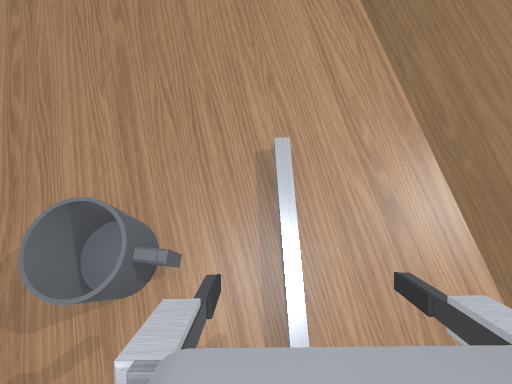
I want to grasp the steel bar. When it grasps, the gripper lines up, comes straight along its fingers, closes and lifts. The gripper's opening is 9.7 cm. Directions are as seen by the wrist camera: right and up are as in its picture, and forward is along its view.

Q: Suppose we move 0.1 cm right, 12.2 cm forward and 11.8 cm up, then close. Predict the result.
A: The fingers miss it, and close on air.
